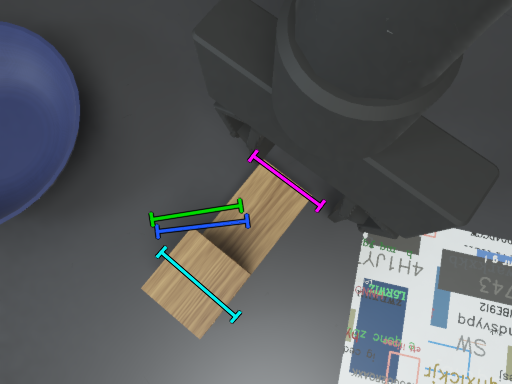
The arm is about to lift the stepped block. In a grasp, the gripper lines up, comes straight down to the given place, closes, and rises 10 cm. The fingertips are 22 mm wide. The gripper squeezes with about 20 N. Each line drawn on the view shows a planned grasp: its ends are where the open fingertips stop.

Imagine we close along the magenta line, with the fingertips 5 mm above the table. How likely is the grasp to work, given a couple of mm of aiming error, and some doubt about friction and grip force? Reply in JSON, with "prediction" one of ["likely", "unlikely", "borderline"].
{"prediction": "likely"}
